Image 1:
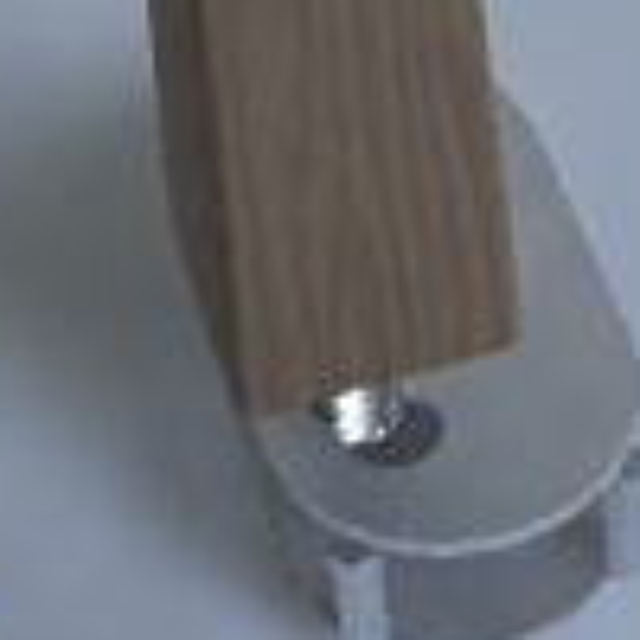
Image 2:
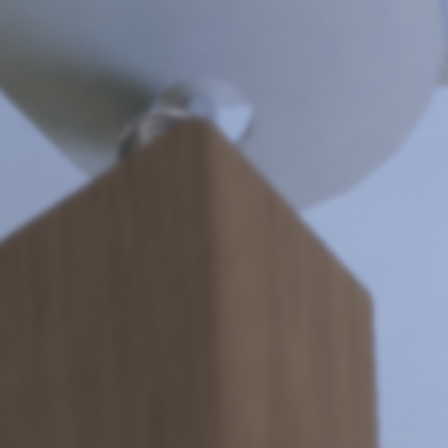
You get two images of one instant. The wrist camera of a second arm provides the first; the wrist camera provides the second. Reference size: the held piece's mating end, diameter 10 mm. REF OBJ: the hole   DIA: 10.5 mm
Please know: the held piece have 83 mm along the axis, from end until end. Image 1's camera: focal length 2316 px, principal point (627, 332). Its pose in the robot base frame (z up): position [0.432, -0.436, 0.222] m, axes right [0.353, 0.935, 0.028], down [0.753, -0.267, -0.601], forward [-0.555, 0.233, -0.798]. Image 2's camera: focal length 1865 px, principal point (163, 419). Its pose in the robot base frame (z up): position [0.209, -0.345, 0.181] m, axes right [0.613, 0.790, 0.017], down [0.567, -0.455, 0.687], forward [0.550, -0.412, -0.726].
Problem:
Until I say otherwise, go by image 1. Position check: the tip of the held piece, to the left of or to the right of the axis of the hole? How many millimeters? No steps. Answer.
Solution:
Left, 3 mm

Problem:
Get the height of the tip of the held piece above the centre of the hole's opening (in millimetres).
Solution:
3 mm

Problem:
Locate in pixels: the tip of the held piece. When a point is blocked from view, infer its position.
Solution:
(358, 405)

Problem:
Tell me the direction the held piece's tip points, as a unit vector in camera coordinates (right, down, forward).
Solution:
[-0.03, 0.60, 0.80]

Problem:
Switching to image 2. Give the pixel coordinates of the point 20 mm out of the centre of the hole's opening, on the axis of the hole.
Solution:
(207, 245)

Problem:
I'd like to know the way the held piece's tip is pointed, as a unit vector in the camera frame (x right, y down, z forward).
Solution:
[-0.02, -0.69, 0.73]

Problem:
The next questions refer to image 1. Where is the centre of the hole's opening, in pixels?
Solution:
(394, 426)

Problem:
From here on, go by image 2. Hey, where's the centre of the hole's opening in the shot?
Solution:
(200, 121)

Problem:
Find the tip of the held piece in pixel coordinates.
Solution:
(166, 148)

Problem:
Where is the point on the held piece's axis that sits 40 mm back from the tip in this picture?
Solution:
(175, 425)

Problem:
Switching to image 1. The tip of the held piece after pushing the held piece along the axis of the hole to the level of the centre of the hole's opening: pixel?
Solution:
(360, 423)

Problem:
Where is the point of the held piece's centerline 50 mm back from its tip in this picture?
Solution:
(319, 67)

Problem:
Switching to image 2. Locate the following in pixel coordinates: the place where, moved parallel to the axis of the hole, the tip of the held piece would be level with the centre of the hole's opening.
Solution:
(166, 128)

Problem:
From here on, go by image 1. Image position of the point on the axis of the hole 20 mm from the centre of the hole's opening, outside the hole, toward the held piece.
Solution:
(383, 308)

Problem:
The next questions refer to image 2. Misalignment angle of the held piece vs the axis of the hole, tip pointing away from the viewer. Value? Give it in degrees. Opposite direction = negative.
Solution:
0
